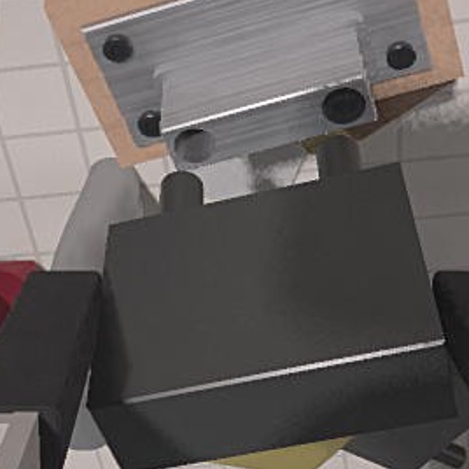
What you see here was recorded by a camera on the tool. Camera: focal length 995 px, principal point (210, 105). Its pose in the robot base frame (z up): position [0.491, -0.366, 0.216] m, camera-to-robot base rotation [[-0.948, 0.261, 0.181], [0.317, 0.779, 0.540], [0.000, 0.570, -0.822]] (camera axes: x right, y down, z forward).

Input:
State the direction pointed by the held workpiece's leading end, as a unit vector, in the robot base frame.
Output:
[0.00, 0.00, -1.00]
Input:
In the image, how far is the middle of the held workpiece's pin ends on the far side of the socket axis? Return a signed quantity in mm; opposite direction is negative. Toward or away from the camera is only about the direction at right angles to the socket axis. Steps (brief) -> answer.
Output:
Leading end at (258, 168), socket at (268, 126)
Gap along the axis ≈ 9.1 mm
Pushed straight in, it lands at (256, 137)
Its miss has a component of 10.0 px further from the camera
Scale that way ≈ 4.46 px/mm
Offset = 10.0 / 4.46 = 2.2 mm
Answer: 2.2
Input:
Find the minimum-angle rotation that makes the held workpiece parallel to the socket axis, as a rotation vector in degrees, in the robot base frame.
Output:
[0, 0, 0]
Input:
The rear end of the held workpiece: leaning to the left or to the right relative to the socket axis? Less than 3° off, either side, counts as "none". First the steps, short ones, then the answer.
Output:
Leading end at (258, 168)
50 mm back along its center line: (273, 402)
If it were straight, that would be at (273, 402)
The difference has a component of 0.0 px to the left
At about 7.54 px/mm, that's 0.0 / 7.54 = 0.0 mm
Its rear end leans asin(0.0 / 50) = 0° that way
Answer: none
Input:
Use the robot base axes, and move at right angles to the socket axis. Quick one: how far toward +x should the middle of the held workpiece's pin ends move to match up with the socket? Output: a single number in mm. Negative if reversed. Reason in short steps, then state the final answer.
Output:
Move to the right ≈ 2.2 mm, along [-0.97, 0.23, 0.00]
Move further from the camera ≈ -2.2 mm, along [0.23, 0.97, 0.00]
x: 2.2 × -0.97 + -2.2 × 0.23 = -2.6 mm
Answer: -2.6
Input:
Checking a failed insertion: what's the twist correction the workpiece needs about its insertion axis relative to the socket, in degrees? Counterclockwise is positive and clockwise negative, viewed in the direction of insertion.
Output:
3°
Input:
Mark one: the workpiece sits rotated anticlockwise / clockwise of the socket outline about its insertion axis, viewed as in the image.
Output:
clockwise
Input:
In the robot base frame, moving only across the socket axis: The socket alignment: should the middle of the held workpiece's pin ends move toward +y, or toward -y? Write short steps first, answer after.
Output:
Move to the right ≈ 2.2 mm, along [-0.97, 0.23, 0.00]
Move further from the camera ≈ -2.2 mm, along [0.23, 0.97, 0.00]
y: 2.2 × 0.23 + -2.2 × 0.97 = -1.6 mm
Answer: -y
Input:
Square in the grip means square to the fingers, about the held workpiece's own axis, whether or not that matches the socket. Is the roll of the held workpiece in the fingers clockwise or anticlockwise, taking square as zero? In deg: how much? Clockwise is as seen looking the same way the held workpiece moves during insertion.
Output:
16° anticlockwise
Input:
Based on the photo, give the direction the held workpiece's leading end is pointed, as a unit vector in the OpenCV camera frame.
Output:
[0.00, -0.57, 0.82]
